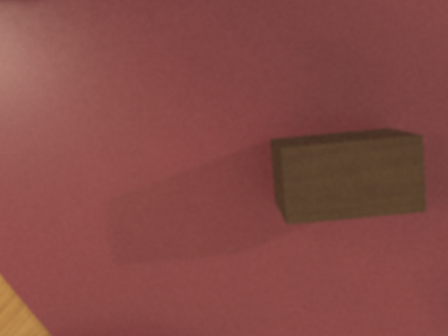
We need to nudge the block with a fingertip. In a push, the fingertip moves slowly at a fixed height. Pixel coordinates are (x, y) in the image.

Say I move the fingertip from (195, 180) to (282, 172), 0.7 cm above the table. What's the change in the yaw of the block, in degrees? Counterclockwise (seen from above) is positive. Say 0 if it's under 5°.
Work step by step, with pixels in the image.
In the image, it goes mostly right.
The center of mass is at (341, 172). Projected to the push's height, it's at (333, 167).
The push's line passes through the center of mass.
Pushing right, through the center of mass, slides it with almost no turn.
Answer: 0
